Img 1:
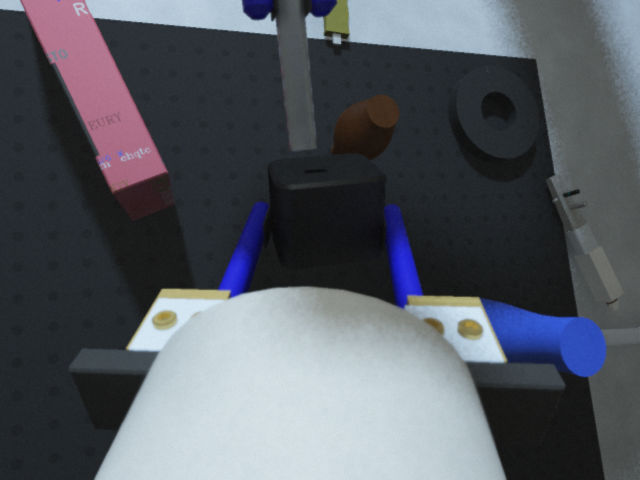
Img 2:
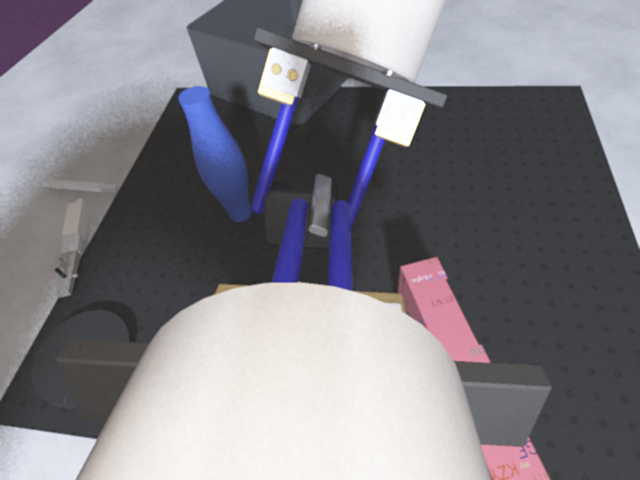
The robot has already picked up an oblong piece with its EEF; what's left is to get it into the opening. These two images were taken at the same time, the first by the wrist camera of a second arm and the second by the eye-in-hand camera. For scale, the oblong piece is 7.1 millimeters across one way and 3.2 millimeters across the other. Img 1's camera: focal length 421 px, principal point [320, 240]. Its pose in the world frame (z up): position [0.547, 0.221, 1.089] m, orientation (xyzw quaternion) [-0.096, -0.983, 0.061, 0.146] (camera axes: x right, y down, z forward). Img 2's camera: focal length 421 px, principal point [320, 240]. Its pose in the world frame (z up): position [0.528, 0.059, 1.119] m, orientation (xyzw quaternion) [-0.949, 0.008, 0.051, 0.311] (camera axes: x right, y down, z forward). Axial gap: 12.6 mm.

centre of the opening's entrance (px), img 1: [315, 171]
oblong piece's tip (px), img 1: [303, 151]
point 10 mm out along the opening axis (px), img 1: [314, 139]
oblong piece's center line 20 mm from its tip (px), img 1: [295, 67]
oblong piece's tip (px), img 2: [323, 178]
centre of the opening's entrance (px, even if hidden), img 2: [307, 215]
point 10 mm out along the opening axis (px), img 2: [305, 221]
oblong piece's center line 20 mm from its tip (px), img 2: [321, 198]
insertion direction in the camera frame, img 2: [0.07, -0.33, 0.94]
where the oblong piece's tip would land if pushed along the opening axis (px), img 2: [325, 173]
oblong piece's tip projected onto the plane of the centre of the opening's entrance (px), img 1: [305, 196]
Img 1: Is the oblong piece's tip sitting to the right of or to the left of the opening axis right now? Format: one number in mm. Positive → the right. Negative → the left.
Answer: -3.1
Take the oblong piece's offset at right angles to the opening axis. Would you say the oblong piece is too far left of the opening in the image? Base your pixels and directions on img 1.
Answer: Yes
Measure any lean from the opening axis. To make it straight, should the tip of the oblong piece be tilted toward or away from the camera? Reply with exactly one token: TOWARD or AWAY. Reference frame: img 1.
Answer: AWAY
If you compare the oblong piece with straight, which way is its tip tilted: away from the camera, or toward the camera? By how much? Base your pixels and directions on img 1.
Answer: Toward the camera, 11 degrees
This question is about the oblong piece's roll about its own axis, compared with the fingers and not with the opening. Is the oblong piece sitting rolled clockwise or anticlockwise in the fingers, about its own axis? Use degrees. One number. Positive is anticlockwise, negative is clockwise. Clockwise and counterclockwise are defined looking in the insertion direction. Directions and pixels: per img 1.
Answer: -18
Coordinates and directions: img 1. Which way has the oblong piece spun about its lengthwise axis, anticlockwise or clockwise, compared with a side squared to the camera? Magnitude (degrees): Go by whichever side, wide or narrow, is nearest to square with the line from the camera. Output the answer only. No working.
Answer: clockwise, 8 deg
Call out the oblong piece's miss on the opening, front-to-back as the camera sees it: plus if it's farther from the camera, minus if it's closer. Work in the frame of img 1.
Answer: -21.6 mm
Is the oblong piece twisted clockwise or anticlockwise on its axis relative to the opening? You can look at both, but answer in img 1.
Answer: clockwise
